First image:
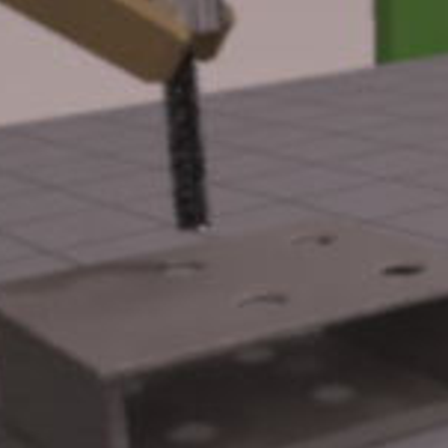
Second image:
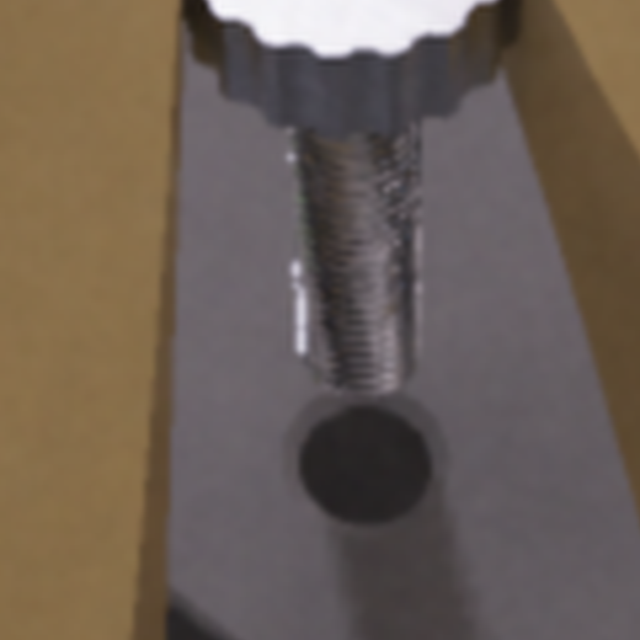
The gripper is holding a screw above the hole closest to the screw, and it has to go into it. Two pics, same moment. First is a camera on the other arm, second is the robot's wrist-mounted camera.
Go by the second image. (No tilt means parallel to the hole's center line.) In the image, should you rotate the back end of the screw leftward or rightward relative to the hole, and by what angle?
Rightward, 2°
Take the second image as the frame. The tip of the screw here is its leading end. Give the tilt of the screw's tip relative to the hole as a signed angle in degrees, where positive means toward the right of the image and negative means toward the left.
+2°
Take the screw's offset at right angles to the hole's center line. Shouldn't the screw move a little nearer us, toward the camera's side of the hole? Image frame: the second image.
Yes
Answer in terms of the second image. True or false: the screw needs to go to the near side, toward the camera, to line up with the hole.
True
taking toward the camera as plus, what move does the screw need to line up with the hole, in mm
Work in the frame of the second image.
+3.4 mm
